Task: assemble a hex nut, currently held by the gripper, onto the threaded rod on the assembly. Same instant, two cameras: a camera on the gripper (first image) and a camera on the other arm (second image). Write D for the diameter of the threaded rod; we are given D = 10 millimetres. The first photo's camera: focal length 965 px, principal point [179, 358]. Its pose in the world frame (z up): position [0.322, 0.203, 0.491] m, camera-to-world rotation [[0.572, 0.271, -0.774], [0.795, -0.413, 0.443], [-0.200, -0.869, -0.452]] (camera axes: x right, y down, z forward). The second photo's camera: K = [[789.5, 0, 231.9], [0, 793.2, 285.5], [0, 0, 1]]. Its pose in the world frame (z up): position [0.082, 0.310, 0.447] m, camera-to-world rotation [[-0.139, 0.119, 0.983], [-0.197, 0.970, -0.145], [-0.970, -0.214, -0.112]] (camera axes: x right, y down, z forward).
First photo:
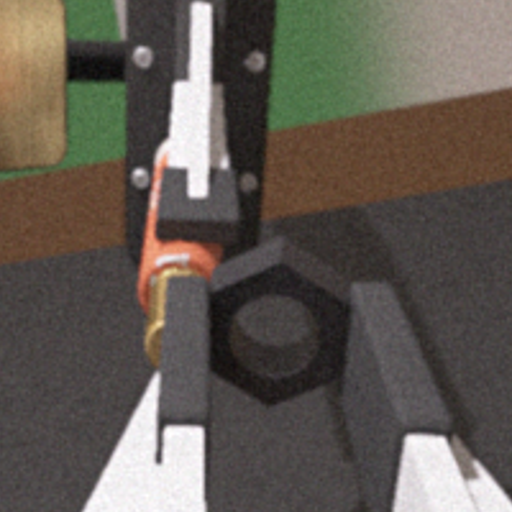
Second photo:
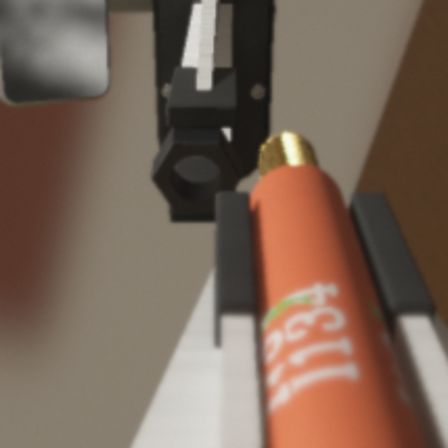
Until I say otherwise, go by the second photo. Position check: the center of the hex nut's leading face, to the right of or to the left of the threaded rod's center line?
left
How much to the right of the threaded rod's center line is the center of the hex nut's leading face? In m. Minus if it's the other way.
-0.0168
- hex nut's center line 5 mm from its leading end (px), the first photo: [275, 324]
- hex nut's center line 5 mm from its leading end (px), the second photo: [197, 167]
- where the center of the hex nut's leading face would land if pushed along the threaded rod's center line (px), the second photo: [192, 223]
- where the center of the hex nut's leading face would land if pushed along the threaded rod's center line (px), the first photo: [266, 247]
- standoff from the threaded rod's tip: 0.0209 m
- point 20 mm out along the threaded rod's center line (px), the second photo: [280, 123]
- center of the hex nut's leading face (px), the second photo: [196, 179]
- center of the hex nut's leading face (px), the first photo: [276, 307]
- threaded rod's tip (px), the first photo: [178, 347]
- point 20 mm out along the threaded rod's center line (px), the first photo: [174, 416]
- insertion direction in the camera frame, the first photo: [0.02, -0.45, 0.89]
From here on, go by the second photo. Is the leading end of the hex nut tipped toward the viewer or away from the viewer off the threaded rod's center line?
away
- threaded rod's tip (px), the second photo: [287, 159]
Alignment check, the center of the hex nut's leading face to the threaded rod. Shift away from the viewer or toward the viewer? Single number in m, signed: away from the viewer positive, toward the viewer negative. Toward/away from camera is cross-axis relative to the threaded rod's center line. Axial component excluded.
-0.0112
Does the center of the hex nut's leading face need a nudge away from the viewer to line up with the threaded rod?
no
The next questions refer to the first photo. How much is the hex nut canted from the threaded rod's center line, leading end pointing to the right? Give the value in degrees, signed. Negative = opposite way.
6
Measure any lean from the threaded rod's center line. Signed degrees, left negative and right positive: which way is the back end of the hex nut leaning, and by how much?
-6°
